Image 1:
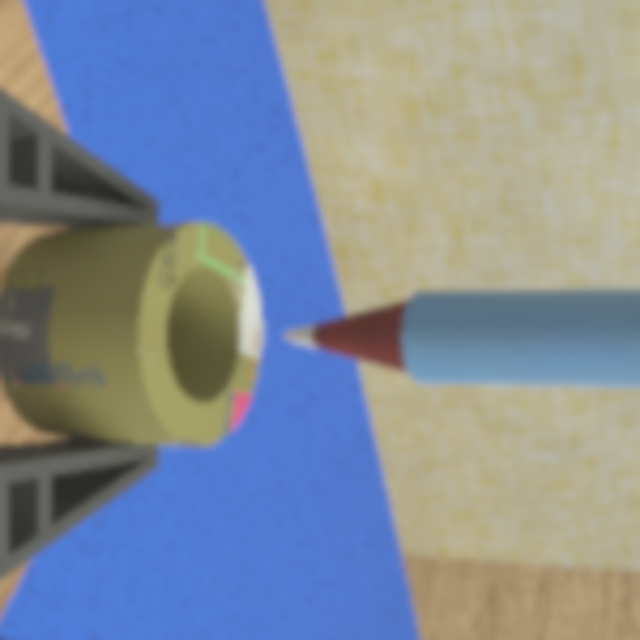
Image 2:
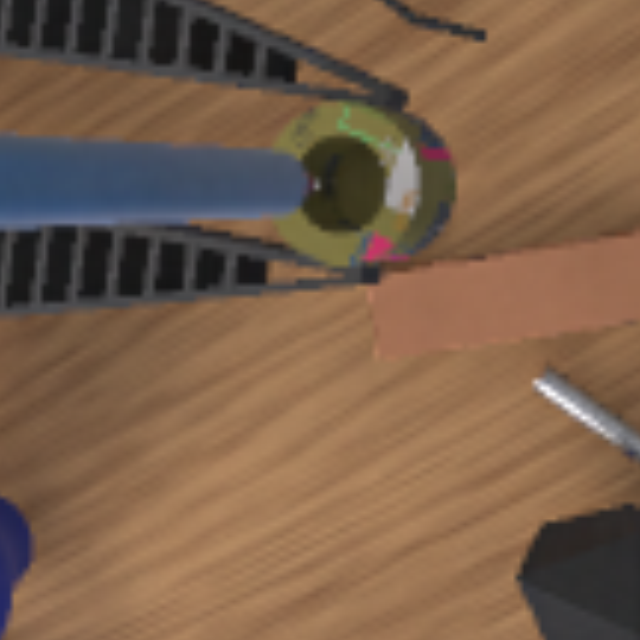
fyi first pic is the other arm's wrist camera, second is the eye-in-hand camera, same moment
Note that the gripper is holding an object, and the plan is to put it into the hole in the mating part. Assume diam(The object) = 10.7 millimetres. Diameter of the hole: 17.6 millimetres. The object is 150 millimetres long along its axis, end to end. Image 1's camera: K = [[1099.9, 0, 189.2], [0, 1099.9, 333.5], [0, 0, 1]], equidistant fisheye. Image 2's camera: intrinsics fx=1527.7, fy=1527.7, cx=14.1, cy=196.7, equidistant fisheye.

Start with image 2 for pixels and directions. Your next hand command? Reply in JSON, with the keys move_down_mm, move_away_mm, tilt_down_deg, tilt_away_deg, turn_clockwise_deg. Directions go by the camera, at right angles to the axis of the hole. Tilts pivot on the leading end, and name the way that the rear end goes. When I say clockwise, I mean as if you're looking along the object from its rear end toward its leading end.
{"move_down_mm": 0.0, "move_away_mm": 0.0, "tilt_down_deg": 0, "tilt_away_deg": 0, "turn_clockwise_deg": 0}
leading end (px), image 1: [286, 335]
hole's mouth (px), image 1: [205, 334]
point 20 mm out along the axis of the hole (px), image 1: [346, 336]
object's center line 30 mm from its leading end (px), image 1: [523, 337]
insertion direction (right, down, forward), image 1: [-0.83, -0.01, 0.55]
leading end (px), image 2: [316, 183]
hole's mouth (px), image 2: [340, 184]
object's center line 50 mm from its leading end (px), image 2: [185, 182]
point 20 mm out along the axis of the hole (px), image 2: [297, 183]
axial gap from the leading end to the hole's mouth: 11.8 mm
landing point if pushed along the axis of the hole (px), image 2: [340, 184]
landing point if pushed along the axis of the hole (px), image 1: [205, 334]
